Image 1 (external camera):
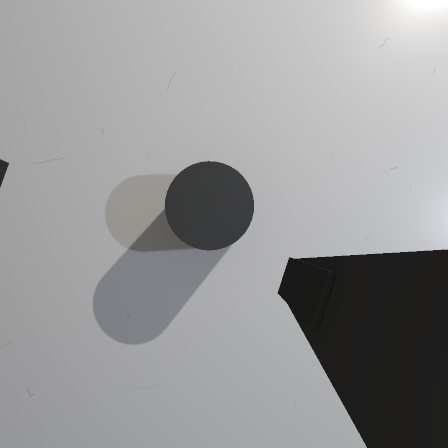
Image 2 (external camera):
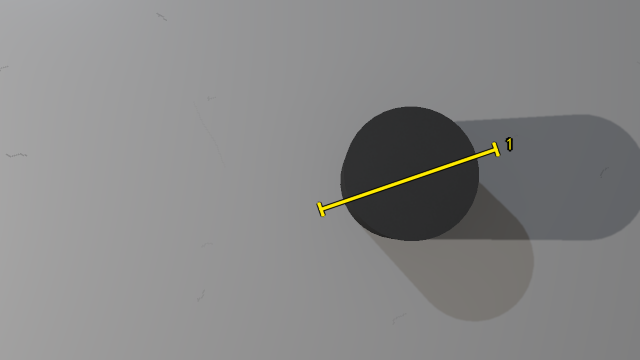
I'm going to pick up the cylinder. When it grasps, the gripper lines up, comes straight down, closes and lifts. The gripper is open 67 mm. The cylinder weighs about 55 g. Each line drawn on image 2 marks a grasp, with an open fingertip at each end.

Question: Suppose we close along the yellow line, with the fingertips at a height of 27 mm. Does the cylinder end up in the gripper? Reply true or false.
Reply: true
